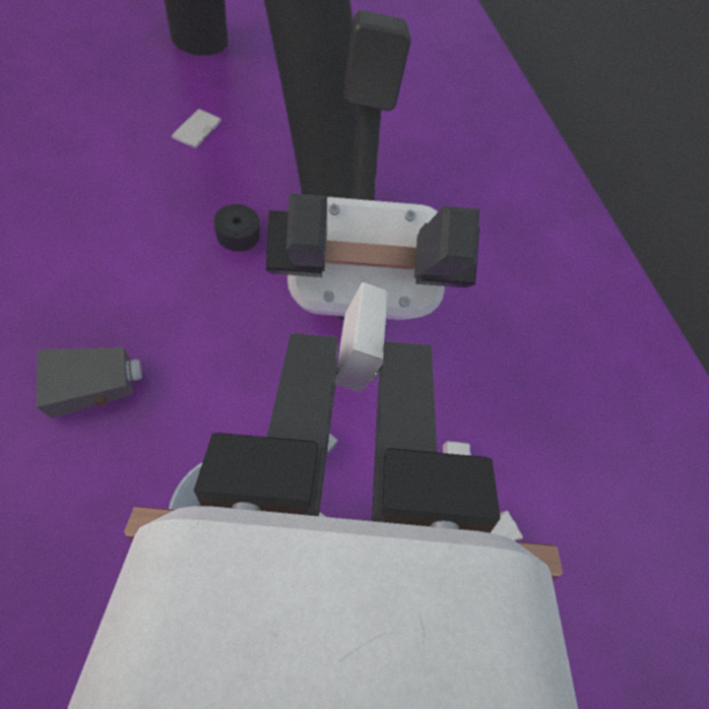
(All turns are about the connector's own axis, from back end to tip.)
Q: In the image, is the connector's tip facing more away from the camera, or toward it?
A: Away

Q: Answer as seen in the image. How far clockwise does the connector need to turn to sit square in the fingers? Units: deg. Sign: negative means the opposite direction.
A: -18

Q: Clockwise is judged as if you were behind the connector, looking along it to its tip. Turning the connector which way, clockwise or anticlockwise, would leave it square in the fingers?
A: Anticlockwise

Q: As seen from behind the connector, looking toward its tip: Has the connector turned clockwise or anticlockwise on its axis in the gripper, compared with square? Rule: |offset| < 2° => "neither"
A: Clockwise

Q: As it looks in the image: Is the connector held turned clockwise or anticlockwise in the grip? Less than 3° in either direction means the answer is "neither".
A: Clockwise
